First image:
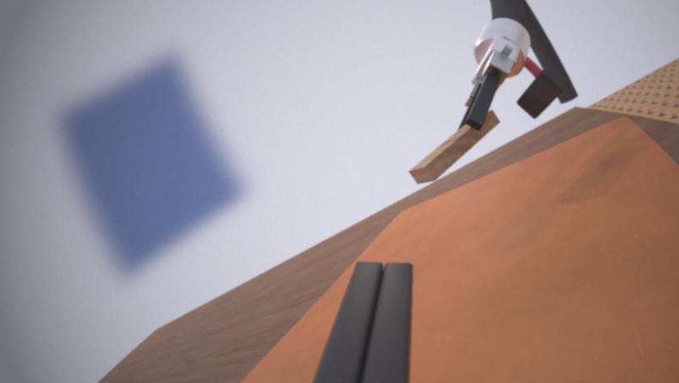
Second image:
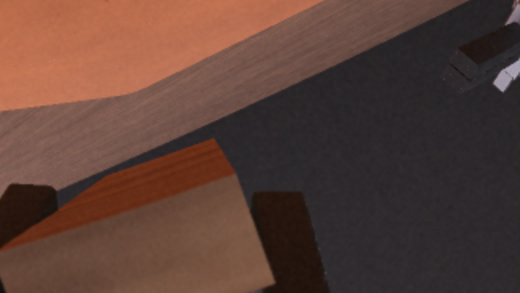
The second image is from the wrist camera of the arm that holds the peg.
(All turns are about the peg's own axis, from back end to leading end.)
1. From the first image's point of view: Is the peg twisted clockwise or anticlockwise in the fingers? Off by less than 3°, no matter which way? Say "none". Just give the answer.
clockwise
